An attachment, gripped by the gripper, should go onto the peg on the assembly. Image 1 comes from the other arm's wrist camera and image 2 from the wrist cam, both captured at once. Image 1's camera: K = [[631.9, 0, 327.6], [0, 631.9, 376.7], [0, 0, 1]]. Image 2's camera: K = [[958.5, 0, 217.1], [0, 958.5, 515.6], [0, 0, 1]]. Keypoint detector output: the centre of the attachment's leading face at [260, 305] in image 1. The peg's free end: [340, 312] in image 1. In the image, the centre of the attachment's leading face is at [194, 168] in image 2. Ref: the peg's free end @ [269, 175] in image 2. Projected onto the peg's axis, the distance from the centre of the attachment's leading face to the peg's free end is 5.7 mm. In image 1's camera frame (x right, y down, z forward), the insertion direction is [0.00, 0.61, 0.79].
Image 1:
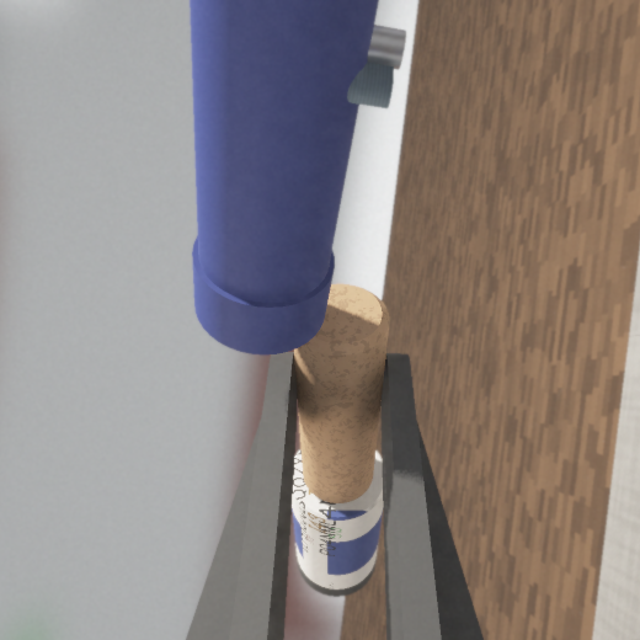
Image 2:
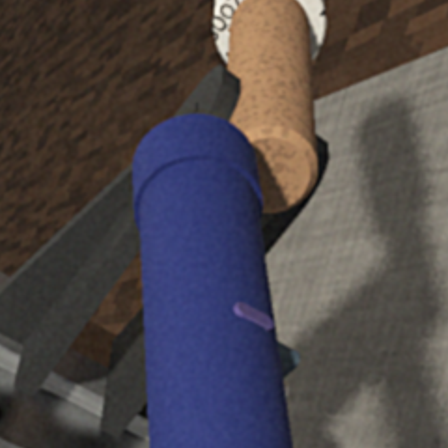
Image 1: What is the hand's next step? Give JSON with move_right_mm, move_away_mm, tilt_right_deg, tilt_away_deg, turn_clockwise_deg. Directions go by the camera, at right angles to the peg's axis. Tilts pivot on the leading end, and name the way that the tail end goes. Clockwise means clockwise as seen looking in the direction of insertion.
{"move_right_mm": 13.6, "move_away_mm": 2.8, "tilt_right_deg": -8, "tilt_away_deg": 2, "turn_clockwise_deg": 0}

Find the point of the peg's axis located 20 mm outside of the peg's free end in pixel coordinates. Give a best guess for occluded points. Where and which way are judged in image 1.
[342, 220]

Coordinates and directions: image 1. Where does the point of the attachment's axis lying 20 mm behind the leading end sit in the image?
[268, 208]

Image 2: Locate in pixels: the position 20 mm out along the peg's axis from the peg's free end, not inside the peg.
[269, 241]

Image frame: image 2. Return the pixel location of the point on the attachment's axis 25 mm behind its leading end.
[204, 268]

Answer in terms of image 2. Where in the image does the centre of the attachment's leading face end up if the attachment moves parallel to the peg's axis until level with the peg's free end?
[196, 151]

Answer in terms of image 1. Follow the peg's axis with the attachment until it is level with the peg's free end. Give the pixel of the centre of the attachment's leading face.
[263, 328]
